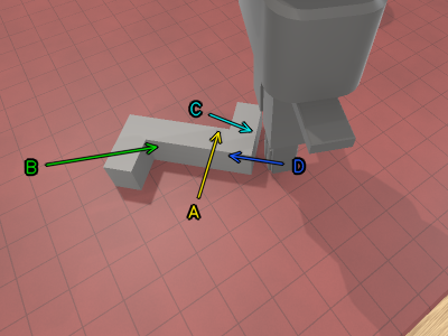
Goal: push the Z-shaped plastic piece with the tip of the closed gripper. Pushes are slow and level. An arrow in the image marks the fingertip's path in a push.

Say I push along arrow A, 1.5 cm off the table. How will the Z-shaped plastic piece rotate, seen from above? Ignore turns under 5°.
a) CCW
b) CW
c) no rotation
a
